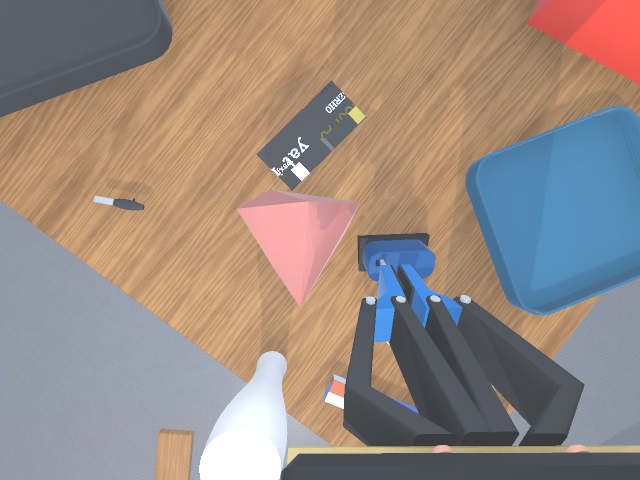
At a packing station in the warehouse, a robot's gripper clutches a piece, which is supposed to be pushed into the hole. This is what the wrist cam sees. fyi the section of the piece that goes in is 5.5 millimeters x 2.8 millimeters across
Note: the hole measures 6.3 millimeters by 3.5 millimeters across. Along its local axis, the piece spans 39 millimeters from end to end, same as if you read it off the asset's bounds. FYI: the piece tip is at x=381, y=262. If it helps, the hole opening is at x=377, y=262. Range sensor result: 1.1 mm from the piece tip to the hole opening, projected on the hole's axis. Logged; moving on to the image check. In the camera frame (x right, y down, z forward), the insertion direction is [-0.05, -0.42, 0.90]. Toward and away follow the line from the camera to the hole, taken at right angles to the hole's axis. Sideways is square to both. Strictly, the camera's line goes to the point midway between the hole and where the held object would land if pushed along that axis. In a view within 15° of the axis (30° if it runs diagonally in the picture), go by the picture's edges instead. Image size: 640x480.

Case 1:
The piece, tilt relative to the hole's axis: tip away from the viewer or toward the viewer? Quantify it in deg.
Hard to tell from this view: probably between 35.0 deg toward and 22.0 deg away. I'd look again from closer, or from another side.
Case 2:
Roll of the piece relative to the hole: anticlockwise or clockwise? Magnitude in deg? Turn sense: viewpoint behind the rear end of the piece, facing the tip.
Unclear from this view: somewhere between 8.0 deg anticlockwise and 49.0 deg anticlockwise. A closer look or another angle would help.
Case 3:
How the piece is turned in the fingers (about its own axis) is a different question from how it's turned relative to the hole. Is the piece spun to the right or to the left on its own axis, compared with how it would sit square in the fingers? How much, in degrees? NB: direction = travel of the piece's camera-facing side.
Hard to tell from this view: somewhere between 22.0 deg left and 18.0 deg right. A closer look or another angle would help.
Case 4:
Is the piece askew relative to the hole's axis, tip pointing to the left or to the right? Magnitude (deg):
Can't tell exactly from this view: probably between 23.0 deg left and 33.0 deg right. A closer look or another angle would help.
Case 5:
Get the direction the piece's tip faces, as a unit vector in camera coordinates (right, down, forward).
[-0.05, -0.41, 0.91]
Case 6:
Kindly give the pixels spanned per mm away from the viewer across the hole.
1.1
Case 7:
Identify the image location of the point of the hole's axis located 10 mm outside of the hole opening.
x=381, y=269
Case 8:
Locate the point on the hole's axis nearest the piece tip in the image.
x=378, y=263
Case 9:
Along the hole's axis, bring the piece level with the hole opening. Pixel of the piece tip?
x=381, y=261
